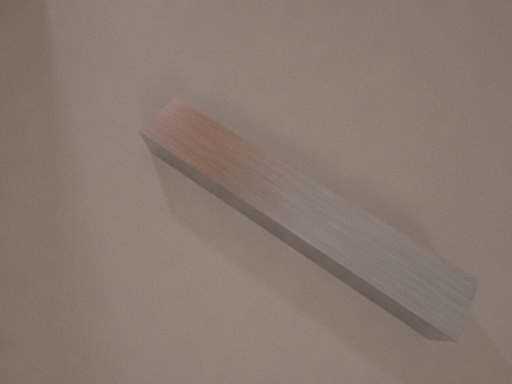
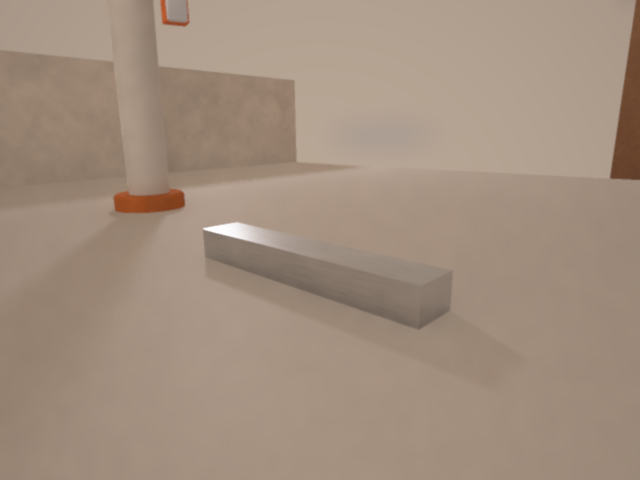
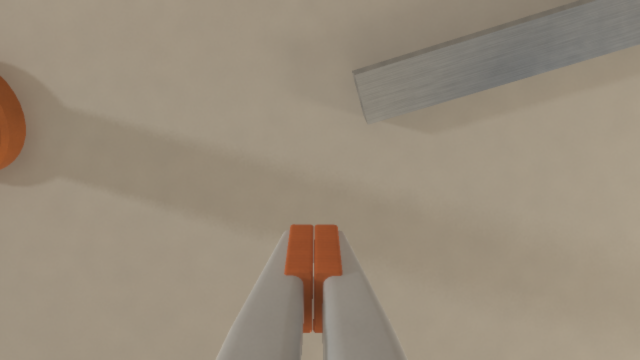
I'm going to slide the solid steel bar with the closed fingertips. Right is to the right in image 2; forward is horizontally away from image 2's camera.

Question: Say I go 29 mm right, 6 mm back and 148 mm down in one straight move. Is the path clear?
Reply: Yes.
